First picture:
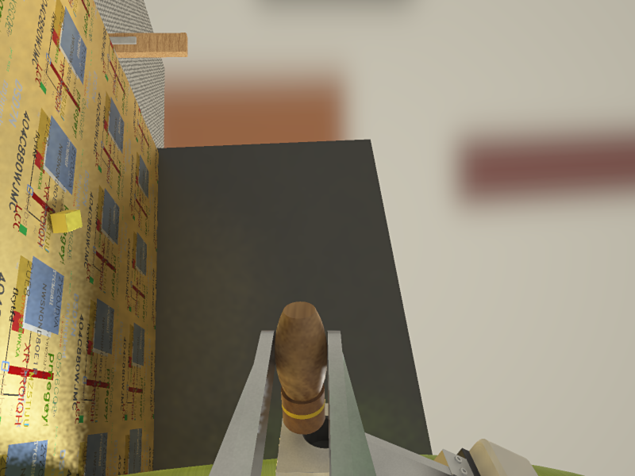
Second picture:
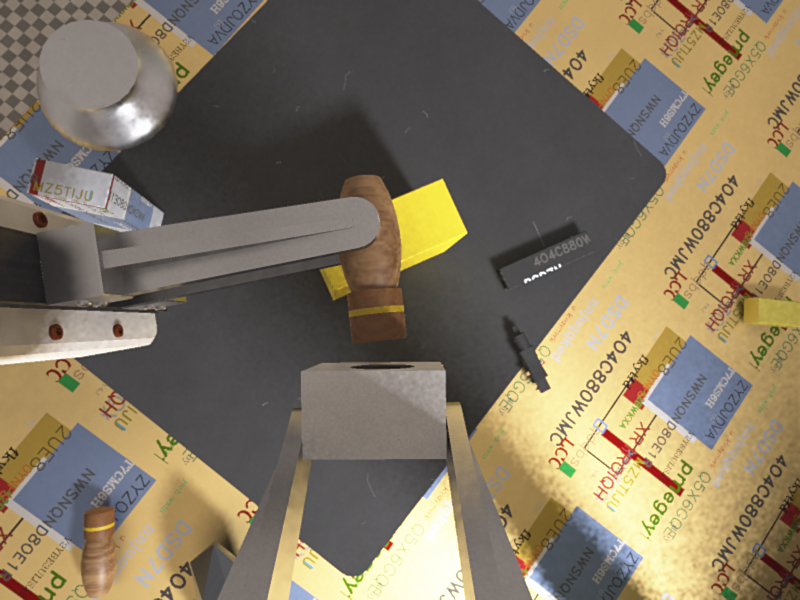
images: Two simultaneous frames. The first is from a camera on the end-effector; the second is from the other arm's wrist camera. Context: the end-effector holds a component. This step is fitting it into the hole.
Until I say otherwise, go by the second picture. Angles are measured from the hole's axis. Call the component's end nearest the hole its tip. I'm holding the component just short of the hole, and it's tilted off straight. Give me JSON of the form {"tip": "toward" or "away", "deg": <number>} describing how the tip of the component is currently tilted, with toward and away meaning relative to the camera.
{"tip": "toward", "deg": 2}
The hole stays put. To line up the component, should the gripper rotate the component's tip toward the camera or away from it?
Rotate the tip 2° away from the camera.
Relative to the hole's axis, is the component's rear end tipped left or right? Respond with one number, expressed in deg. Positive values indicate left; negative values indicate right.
5
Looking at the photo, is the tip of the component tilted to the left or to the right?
To the right.
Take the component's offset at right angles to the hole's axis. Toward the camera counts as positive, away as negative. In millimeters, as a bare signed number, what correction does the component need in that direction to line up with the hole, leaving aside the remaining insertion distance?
9
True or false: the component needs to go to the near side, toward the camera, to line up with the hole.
True
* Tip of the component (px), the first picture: (304, 418)
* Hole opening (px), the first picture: (325, 431)
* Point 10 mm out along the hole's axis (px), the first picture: (325, 411)
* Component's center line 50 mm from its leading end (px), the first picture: (299, 318)
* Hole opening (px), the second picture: (382, 366)
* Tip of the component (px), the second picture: (379, 340)
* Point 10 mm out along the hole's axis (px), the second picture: (382, 334)
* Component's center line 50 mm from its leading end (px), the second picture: (363, 191)
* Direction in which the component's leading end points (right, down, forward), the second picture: [0.11, 0.99, -0.07]
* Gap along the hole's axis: 8 mm
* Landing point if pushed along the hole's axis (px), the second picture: (379, 364)
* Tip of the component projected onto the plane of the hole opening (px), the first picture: (304, 433)
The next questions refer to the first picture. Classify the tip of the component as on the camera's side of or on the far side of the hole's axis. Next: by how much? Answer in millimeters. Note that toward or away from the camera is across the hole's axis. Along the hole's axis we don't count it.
Camera's side, 1 mm
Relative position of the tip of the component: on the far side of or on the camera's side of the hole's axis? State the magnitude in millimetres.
Camera's side, 1 mm
